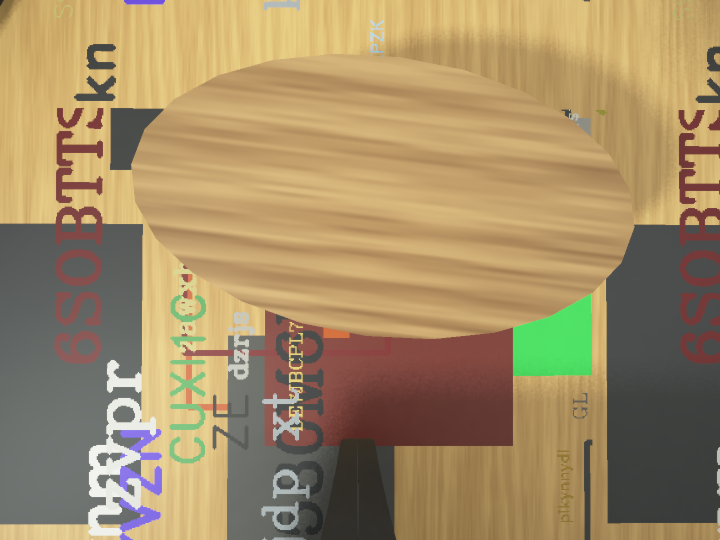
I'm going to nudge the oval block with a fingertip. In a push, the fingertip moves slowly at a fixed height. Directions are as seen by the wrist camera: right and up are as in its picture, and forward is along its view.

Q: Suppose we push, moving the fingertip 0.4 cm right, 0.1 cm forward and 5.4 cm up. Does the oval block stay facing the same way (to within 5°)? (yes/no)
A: yes

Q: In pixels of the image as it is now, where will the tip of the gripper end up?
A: (373, 235)

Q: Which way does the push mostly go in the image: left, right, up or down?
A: up

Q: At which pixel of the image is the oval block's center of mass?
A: (378, 211)

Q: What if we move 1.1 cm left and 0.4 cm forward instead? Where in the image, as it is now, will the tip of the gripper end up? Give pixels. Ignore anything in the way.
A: (317, 439)
